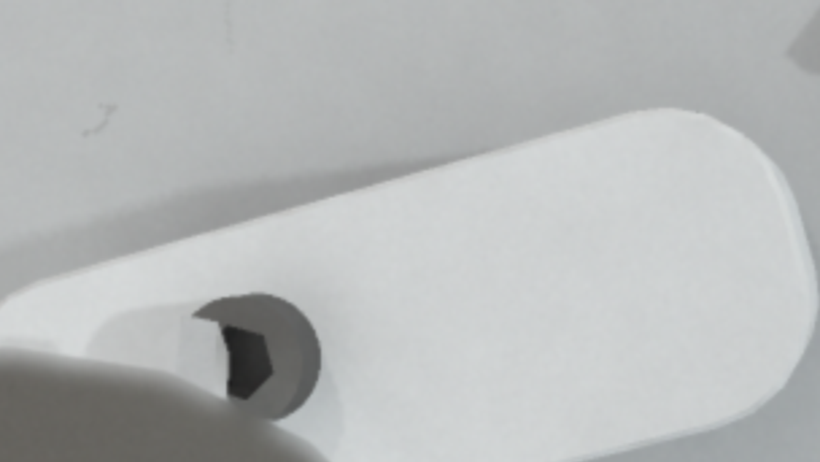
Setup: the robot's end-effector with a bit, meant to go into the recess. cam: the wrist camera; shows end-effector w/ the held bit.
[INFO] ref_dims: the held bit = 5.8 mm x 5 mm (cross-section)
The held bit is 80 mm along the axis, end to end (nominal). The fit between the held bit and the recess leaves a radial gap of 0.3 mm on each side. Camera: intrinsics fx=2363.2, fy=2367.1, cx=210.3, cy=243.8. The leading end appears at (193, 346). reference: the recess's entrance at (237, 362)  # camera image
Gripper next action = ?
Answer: Swing the bit's rear end 15.9° up in the image and 11.4° farther from the camera, pivoting on its leading end. Move the bit 2 mm down in the image and 2 mm closer to the camera. Then guide it straight in.
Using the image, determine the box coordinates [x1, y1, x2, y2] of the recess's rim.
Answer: [201, 325, 272, 399]
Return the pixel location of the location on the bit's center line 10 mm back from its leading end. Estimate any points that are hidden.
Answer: (189, 383)
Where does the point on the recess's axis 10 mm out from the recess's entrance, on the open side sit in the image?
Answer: (204, 369)
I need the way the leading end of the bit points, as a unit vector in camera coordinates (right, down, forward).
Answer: [0.02, -0.24, 0.97]
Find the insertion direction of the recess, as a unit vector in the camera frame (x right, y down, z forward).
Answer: [0.27, -0.01, 0.96]
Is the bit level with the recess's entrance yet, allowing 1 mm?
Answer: No
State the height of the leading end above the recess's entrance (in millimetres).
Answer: 5
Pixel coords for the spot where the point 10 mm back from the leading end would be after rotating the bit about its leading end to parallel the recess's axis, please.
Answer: (157, 352)
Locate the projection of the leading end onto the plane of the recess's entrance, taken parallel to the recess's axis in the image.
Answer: (209, 343)
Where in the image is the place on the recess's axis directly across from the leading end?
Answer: (221, 365)
